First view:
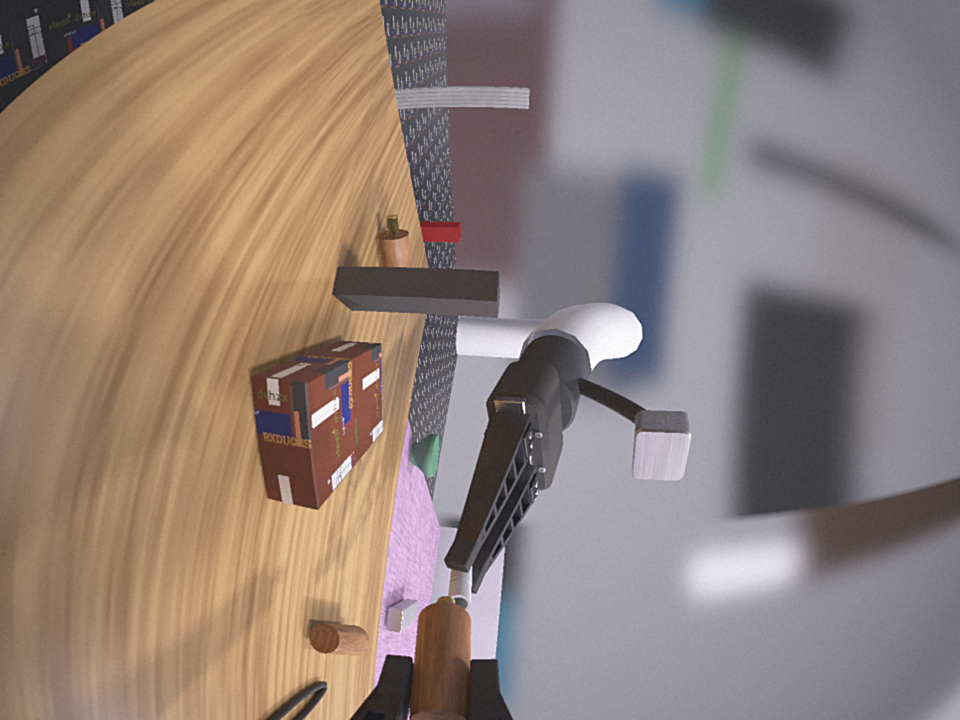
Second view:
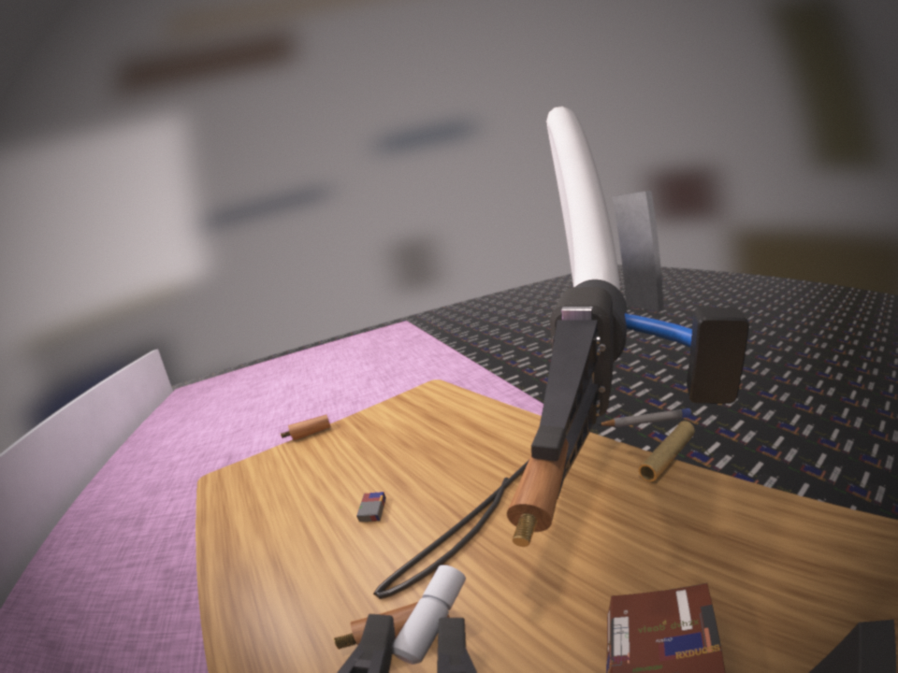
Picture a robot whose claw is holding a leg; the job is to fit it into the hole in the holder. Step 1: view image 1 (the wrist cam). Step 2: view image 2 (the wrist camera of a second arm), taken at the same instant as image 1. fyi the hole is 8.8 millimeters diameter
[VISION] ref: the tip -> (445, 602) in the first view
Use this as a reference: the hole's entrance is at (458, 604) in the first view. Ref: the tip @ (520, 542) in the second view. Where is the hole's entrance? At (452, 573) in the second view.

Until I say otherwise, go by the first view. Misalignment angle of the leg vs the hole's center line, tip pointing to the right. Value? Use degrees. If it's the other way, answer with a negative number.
-2.0

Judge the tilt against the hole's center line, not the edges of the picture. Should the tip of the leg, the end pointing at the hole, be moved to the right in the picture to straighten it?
Yes

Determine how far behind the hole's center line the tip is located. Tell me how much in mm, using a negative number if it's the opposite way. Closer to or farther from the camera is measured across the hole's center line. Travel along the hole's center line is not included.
-19
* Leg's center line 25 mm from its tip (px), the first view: (443, 641)
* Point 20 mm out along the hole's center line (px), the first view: (457, 629)
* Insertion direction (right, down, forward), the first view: [-0.01, -0.04, 1.00]
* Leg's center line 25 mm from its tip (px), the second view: (535, 499)
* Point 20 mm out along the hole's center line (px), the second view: (471, 536)
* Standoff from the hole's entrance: 24 mm
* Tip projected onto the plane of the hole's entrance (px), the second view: (501, 590)
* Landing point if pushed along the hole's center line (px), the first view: (449, 572)
